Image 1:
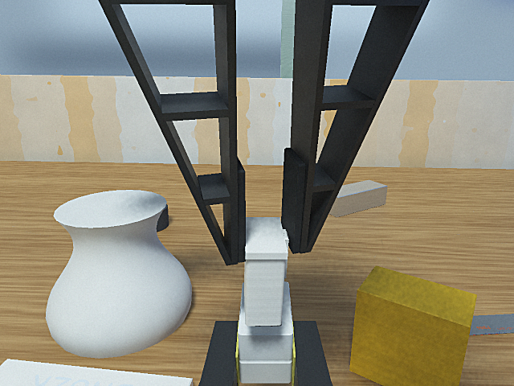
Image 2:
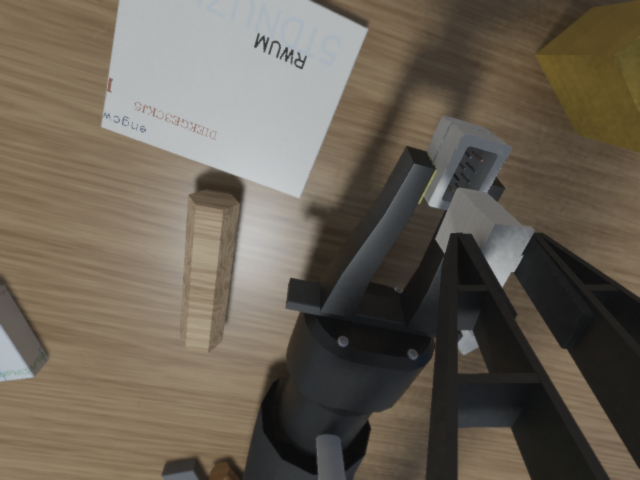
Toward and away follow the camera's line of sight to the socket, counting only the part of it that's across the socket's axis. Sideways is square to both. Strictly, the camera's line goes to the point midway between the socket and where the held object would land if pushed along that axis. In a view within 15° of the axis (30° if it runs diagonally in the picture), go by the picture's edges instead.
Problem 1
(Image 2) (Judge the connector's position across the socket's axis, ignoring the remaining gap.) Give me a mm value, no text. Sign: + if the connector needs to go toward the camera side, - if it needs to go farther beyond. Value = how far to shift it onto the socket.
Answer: 4
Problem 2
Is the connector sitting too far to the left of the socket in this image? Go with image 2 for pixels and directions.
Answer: Yes
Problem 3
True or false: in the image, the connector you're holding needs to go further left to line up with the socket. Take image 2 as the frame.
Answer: False
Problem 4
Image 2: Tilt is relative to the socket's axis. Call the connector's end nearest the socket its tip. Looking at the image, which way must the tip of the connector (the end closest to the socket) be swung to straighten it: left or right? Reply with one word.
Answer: right
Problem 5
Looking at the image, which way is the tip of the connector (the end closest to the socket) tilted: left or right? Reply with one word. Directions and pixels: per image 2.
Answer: left
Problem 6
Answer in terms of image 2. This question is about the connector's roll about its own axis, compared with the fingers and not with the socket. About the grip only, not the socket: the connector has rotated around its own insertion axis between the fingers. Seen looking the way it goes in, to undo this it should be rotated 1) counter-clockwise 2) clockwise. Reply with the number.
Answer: 1
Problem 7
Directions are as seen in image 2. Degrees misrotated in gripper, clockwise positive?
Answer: +11.5°
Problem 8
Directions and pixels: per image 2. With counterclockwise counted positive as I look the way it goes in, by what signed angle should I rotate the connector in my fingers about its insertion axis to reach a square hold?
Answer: 11.5°
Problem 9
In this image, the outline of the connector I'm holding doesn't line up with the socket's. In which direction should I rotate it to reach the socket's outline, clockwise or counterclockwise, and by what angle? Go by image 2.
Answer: Clockwise, 3.9°.
